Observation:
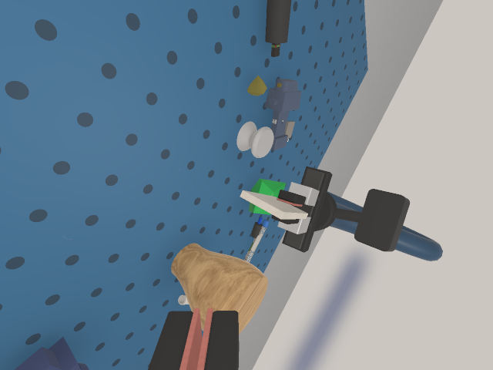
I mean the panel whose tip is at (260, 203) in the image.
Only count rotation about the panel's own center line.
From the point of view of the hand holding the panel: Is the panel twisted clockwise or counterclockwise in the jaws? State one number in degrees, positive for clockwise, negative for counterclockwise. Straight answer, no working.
-8

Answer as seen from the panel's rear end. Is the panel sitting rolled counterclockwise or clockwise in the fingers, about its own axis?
counterclockwise
